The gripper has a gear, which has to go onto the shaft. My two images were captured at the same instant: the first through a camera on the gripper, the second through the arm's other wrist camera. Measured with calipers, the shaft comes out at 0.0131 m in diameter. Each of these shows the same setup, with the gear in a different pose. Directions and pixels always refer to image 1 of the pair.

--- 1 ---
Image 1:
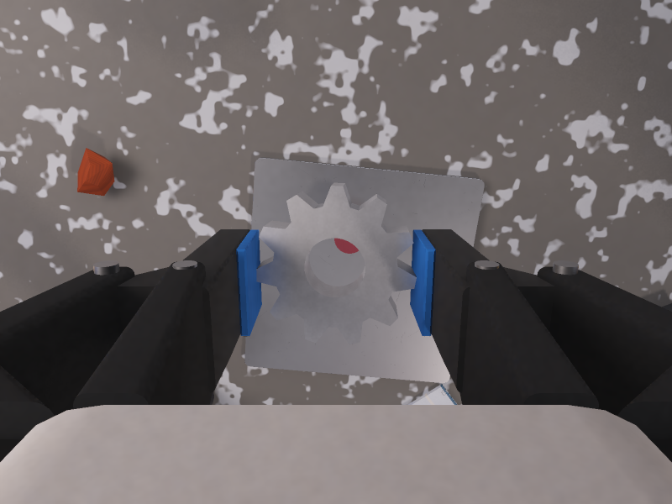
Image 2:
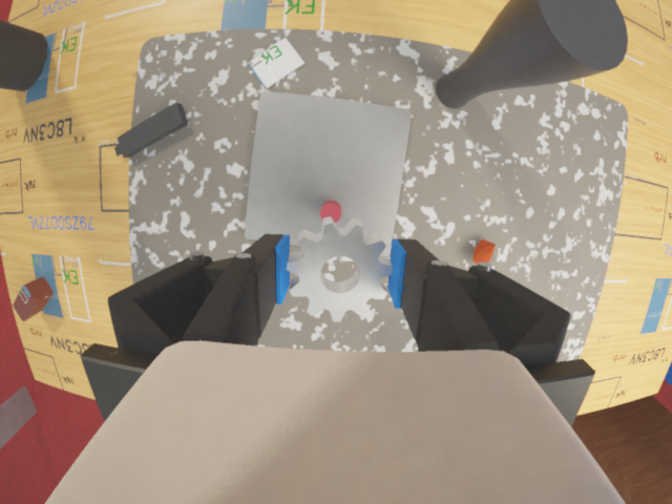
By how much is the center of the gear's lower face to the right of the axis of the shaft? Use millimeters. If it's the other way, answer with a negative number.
-5.4
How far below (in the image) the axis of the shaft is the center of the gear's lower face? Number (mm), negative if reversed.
-12.6
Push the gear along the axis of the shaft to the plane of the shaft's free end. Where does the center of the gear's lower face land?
(337, 209)
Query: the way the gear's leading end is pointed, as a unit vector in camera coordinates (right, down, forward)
[0.07, -0.20, 0.98]
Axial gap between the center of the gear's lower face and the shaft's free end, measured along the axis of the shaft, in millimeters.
69.2 mm

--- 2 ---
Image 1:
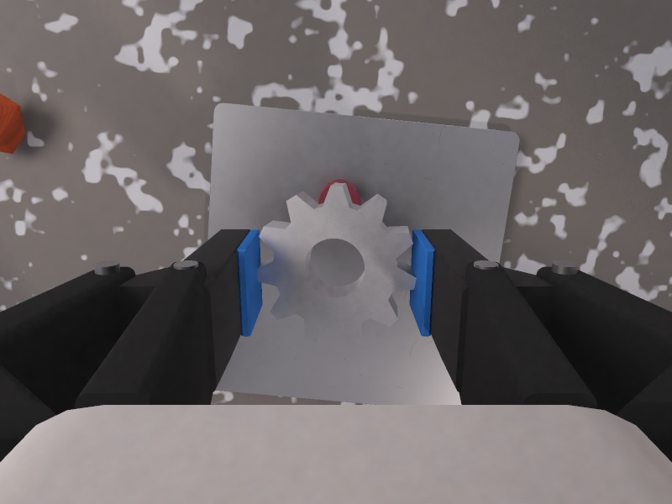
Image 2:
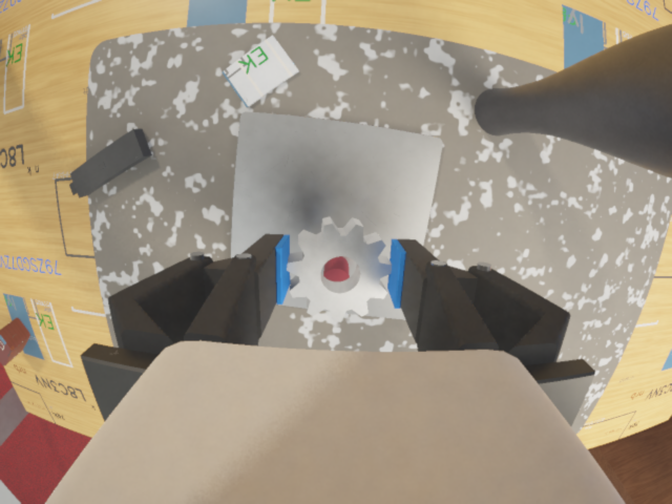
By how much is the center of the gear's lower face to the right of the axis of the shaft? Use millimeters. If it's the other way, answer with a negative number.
-0.5
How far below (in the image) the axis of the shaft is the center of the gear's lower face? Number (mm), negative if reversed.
13.9
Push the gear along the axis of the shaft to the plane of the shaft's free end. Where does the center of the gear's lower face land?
(338, 249)
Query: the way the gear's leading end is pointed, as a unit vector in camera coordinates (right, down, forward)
[0.10, -0.20, 0.97]
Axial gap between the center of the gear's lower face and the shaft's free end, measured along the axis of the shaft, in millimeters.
14.1 mm

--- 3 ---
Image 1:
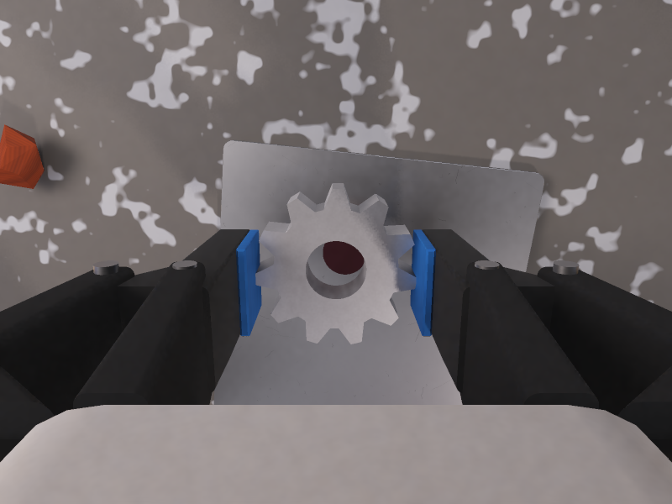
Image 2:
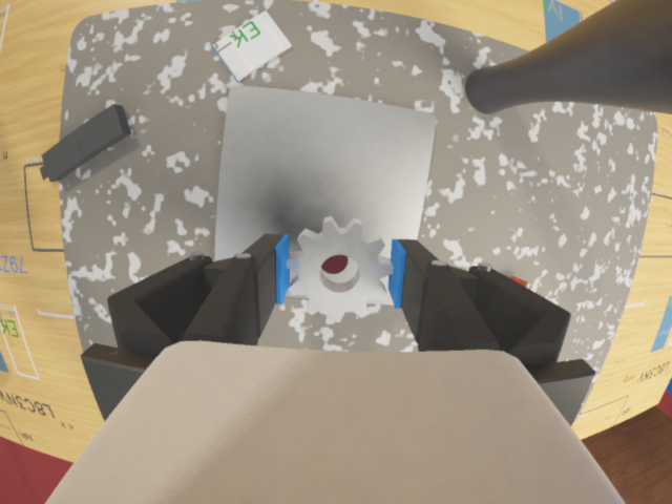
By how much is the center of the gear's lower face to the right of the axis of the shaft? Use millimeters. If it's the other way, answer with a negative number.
-1.8
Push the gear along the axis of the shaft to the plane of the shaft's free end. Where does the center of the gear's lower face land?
(338, 252)
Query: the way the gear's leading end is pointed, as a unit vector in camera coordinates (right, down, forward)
[0.00, -0.26, 0.96]
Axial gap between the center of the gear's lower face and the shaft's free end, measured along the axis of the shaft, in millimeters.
6.6 mm

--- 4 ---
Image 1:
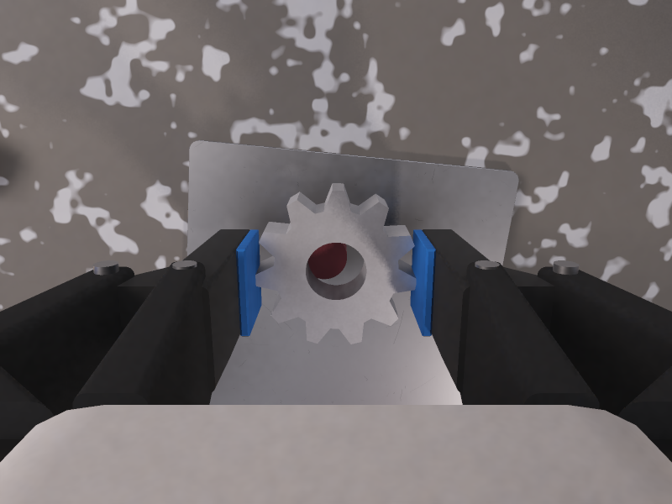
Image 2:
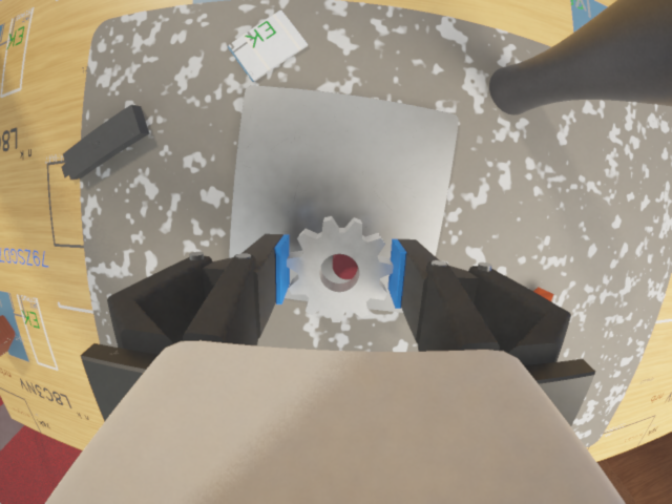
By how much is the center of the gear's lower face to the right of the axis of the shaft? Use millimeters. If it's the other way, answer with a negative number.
3.4
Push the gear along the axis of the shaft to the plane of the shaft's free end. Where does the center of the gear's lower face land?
(336, 257)
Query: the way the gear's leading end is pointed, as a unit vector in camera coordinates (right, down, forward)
[0.00, -0.30, 0.96]
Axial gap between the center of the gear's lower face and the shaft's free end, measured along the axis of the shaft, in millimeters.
0.8 mm

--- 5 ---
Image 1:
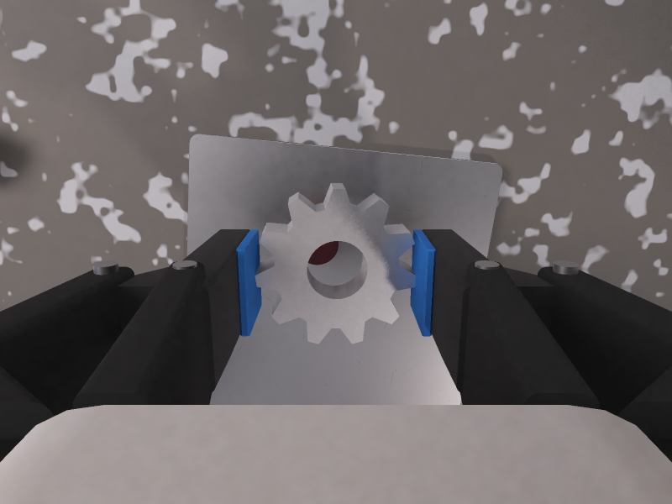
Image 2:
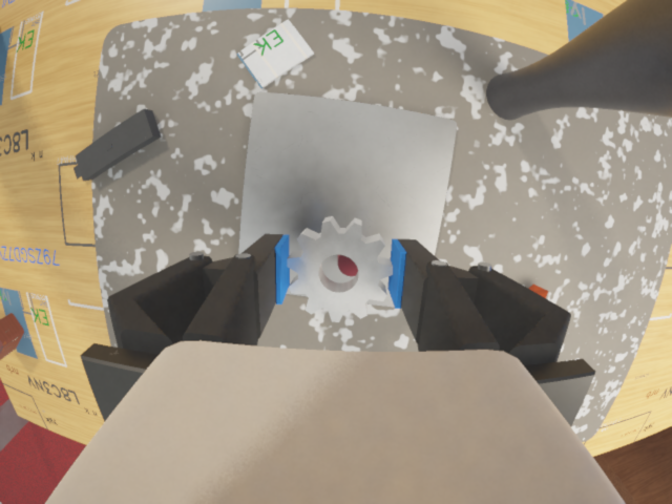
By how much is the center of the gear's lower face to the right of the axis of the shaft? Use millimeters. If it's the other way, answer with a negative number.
5.3
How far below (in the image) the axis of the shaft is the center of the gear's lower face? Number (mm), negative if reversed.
1.8
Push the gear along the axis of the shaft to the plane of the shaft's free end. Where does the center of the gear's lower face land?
(334, 249)
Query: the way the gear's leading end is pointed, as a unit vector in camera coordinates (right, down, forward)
[-0.07, -0.26, 0.96]
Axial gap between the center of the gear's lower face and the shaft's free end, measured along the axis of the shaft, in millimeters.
9.8 mm

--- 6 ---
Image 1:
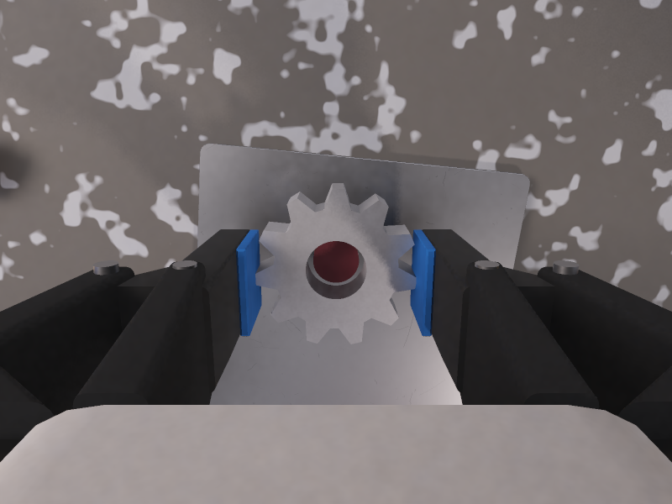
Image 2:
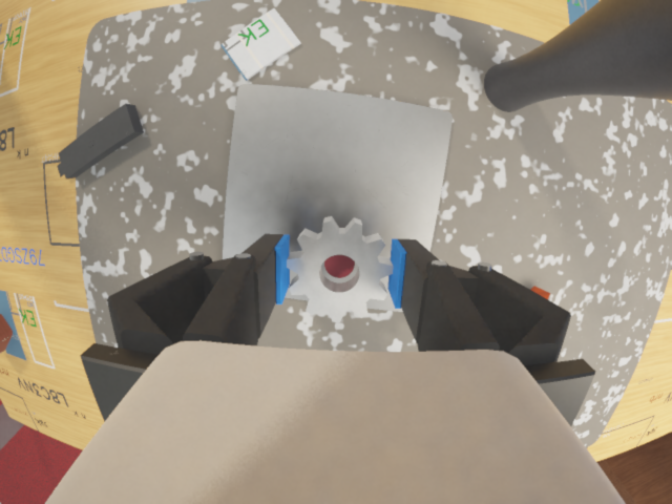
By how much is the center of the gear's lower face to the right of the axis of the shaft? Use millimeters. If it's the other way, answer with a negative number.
0.0
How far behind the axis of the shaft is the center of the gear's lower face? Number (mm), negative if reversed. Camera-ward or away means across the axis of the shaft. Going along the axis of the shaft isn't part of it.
-0.7
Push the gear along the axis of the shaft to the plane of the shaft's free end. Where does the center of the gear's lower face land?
(336, 258)
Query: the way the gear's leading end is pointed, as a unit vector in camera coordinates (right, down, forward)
[0.00, -0.26, 0.96]
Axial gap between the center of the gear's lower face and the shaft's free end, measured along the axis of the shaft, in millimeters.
0.2 mm
